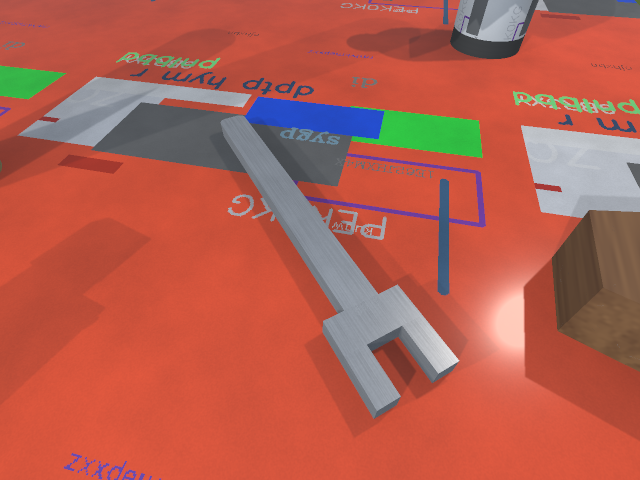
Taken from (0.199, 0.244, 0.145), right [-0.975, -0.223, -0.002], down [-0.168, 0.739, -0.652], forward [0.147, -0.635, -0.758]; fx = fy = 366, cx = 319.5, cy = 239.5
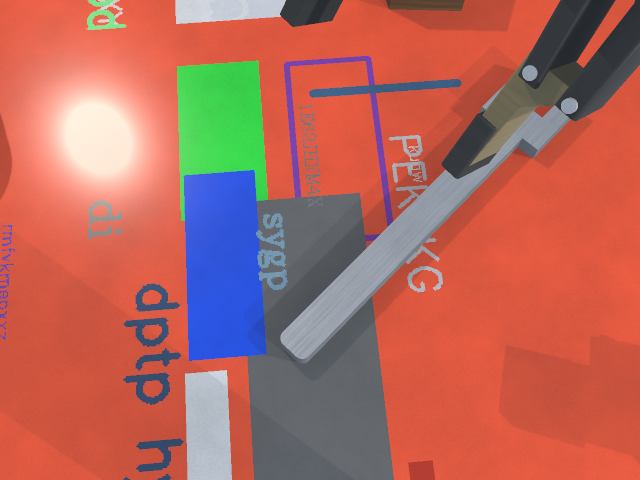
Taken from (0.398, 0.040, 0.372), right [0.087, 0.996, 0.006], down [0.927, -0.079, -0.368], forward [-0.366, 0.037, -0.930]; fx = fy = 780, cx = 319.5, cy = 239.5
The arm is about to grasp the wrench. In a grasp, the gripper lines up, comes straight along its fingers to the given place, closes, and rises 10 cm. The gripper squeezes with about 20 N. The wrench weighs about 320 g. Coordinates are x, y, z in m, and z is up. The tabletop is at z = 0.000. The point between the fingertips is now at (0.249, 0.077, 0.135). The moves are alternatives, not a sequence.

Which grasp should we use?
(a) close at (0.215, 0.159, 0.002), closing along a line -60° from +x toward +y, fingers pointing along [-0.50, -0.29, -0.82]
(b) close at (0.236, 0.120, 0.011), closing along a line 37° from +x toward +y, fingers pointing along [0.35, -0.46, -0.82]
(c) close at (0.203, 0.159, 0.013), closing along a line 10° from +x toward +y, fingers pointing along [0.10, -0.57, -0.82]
(b)
